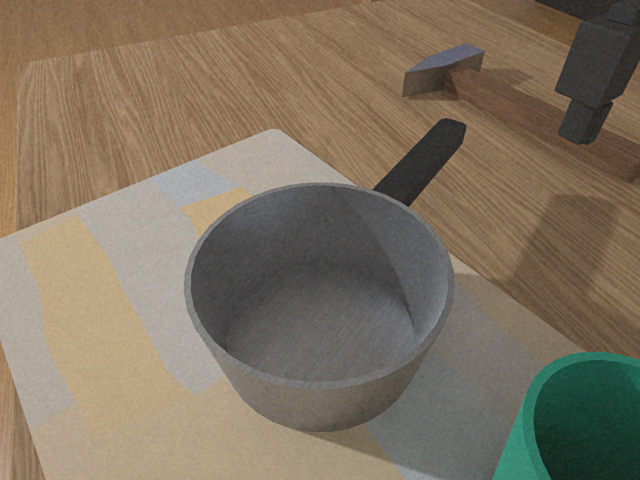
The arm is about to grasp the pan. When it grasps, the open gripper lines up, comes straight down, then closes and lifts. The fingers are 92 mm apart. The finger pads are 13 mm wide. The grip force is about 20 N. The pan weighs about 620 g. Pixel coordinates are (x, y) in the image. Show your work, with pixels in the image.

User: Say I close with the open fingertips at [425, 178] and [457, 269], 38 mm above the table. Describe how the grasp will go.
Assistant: Way in: a finger hits the pan at [440, 149].
Answer: A finger hits the pan on the way in.
